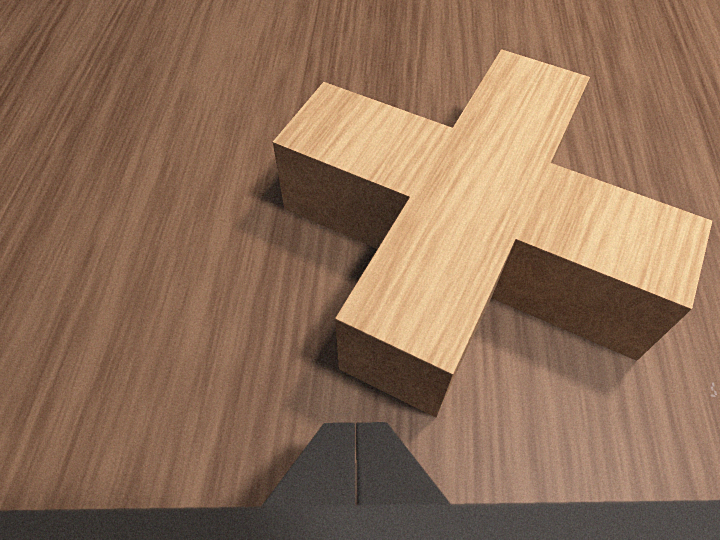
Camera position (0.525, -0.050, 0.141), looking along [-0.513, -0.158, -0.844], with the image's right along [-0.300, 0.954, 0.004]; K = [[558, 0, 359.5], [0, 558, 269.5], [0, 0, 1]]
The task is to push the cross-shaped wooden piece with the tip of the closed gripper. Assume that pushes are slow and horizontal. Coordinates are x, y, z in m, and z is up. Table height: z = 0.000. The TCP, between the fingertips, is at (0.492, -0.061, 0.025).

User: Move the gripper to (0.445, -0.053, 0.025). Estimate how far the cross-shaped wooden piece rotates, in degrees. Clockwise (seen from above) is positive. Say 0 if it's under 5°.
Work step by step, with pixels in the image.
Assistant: The push goes from (355, 429) to (441, 257).
In the image, it goes mostly up.
The center of mass is at (472, 214). Projected to the push's height, it's at (478, 190).
The push's line passes through the center of mass.
Pushing up, through the center of mass, slides it with almost no turn.
Answer: 0

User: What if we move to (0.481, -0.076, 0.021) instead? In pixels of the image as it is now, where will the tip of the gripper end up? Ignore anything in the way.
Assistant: (303, 369)

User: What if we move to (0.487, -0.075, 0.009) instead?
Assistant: (305, 409)

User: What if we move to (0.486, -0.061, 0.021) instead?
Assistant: (363, 408)
